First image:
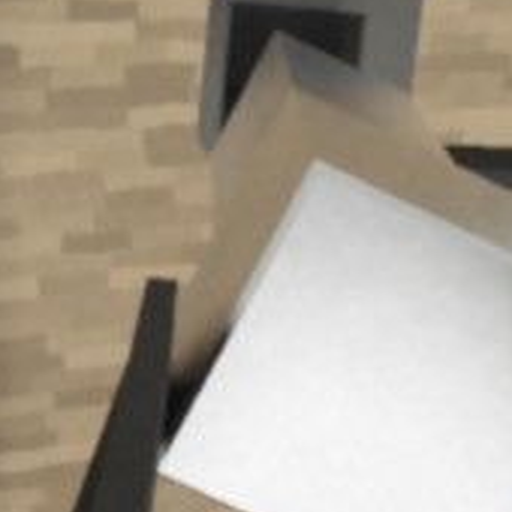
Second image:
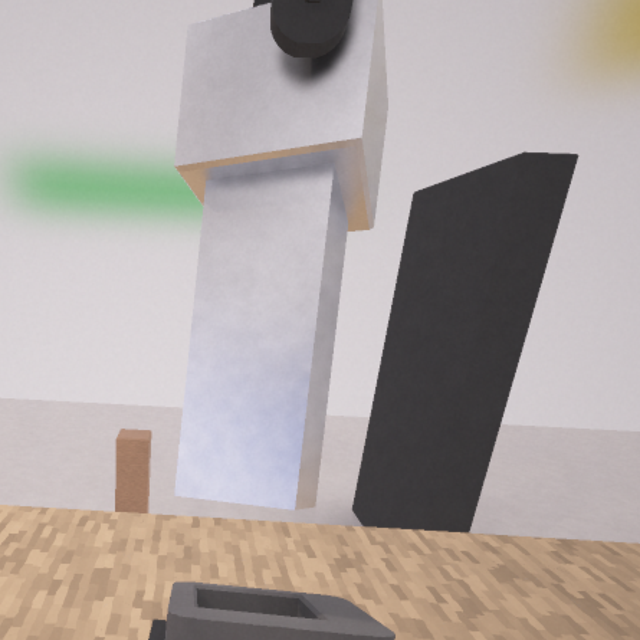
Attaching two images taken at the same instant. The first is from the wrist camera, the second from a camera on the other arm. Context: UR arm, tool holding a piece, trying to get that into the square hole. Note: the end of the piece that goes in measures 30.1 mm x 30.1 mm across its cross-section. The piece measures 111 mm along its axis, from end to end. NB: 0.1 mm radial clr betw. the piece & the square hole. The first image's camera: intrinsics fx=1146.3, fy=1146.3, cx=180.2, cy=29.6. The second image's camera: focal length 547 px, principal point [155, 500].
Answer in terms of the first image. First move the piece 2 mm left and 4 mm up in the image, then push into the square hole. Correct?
No. Swing the piece's tail end 2° left, pivoting on its tip. Turn it 21° counterclockwise, as seen from its tail end. Then make that move, and guide it straight in.

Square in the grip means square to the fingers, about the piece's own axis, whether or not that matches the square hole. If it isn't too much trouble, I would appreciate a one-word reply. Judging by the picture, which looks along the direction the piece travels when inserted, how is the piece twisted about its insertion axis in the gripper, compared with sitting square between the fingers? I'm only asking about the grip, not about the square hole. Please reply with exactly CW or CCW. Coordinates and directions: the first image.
CW

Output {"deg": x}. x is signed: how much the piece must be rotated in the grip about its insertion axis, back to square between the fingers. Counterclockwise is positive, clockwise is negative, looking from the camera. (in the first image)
{"deg": 21}

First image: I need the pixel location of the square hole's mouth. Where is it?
[291, 73]

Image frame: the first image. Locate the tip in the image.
[307, 124]

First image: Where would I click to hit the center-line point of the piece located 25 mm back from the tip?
[319, 162]

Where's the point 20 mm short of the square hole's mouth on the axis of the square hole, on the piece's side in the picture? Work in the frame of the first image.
[294, 96]

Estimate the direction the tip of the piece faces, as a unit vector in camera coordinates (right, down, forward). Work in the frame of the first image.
[0.02, -0.20, 0.98]

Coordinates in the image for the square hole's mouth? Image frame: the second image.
[253, 600]

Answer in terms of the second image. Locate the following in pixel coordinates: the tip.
[248, 501]

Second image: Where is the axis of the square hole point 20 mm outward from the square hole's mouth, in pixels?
[260, 526]

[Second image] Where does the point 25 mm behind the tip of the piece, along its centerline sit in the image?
[258, 407]

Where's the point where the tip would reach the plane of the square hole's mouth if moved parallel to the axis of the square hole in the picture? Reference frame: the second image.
[239, 600]

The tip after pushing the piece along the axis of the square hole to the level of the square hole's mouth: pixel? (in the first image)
[301, 91]

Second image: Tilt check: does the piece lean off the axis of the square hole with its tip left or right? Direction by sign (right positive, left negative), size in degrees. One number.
-1
